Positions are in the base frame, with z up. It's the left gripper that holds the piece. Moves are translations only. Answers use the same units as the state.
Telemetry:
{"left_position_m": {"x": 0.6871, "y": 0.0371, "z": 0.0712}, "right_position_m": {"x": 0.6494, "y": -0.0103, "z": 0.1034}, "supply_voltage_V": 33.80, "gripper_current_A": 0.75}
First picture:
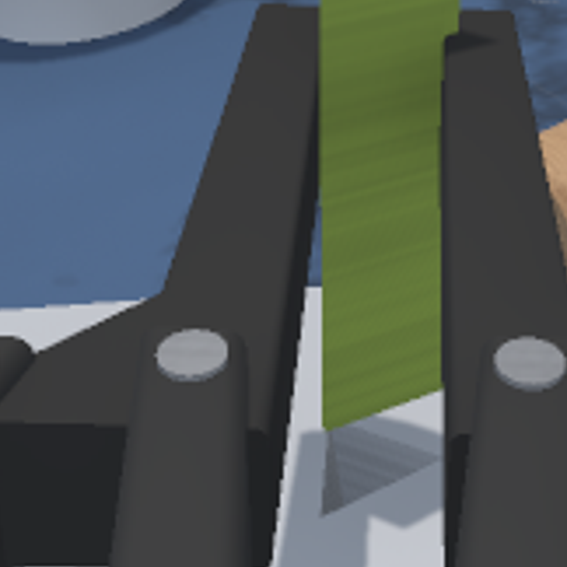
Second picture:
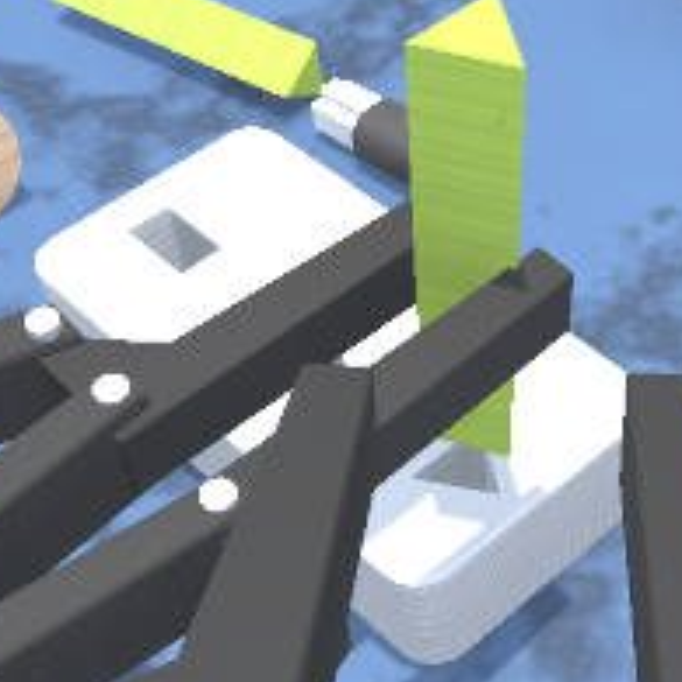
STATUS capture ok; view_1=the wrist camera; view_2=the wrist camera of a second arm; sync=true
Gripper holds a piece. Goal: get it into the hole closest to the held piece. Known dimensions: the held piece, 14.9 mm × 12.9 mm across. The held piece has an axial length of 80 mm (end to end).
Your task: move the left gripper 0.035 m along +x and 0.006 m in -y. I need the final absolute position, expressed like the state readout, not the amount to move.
{"x": 0.7221, "y": 0.0311, "z": 0.0712}
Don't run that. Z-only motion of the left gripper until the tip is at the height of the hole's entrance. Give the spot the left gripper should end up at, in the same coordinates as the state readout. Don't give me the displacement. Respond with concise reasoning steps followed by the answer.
Now at {"x": 0.6871, "y": 0.0371, "z": 0.0712}
Move by {"x": 0.0000, "y": 0.0000, "z": -0.0085}
x: 0.6871 + 0.0000 = 0.6871
y: 0.0371 + 0.0000 = 0.0371
z: 0.0712 - 0.0085 = 0.0627
So: {"x": 0.6871, "y": 0.0371, "z": 0.0627}
